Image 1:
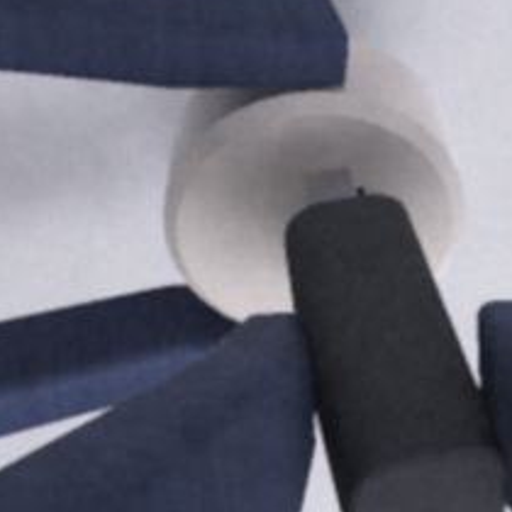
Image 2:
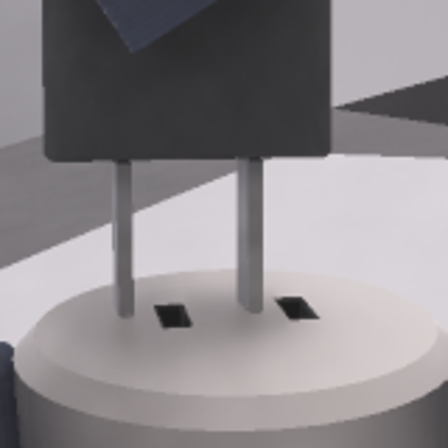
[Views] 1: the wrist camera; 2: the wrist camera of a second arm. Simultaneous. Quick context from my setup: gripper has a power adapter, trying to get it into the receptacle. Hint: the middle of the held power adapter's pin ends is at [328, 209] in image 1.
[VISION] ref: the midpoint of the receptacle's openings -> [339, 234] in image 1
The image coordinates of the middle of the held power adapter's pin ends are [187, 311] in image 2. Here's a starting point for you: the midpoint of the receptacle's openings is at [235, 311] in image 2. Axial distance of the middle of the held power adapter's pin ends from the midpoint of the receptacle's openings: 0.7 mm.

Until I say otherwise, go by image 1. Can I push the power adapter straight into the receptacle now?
Not yet. Swing the power adapter's tail end 8° to the left, pivoting on its tip. Shift the power adapter 0.12 cm to the right and 0.50 cm away from the viewer. Then push it straight in.
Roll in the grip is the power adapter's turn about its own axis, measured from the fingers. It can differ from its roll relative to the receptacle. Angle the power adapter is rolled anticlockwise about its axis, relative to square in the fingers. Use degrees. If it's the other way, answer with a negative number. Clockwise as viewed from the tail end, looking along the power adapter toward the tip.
0
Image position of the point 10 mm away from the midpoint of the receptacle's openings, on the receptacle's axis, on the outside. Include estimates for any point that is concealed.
[343, 278]
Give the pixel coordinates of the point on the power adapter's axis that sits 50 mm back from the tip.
[417, 492]
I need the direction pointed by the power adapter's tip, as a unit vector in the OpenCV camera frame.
[-0.26, -0.70, 0.67]
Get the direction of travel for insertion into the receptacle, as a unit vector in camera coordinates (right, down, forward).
[-0.13, -0.70, 0.71]
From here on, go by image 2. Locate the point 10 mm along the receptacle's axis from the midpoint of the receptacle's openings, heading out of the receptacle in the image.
[234, 215]
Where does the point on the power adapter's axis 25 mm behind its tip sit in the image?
[185, 59]
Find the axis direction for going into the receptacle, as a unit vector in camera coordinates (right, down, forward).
[0.00, 0.93, 0.38]
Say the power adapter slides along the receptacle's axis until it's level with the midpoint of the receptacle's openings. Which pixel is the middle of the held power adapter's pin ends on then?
[187, 318]
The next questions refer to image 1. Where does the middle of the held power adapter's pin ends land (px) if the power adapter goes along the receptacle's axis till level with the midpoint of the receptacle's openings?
[328, 206]
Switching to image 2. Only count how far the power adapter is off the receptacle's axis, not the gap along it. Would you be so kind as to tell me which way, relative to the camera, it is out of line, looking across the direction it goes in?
Toward the camera
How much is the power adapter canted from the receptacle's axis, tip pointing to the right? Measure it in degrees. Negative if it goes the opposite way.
0
